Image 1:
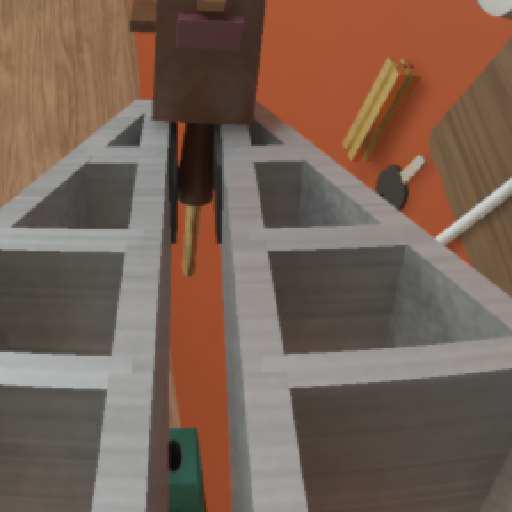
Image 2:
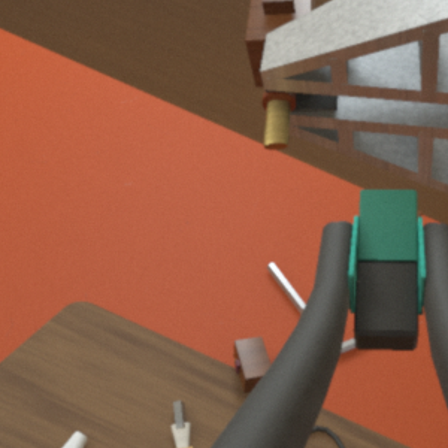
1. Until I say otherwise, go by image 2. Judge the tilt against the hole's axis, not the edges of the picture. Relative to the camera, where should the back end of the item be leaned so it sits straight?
Toward the camera
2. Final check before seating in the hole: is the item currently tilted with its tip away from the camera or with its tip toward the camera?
It is tilted with its tip 8° toward the camera.
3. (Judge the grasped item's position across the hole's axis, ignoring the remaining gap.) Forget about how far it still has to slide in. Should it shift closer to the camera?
Yes
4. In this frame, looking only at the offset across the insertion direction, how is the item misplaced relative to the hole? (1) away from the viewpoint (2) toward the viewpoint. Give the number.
1
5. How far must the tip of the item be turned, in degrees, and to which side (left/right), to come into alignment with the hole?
3 degrees, left
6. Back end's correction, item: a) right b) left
a
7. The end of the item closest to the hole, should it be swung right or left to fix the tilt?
It should be swung left.
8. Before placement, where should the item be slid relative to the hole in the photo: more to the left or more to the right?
It should be slid more to the right.
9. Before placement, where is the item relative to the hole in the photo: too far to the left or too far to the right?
It's too far to the left.
